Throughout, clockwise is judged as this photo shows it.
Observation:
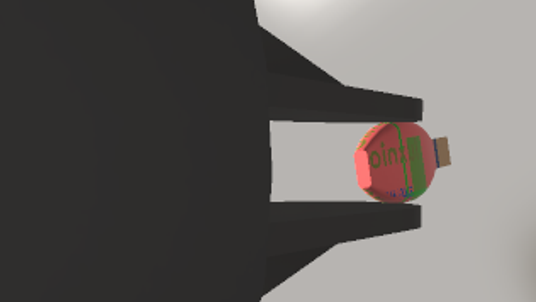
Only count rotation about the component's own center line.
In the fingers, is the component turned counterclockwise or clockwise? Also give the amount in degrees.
7.4 degrees counterclockwise
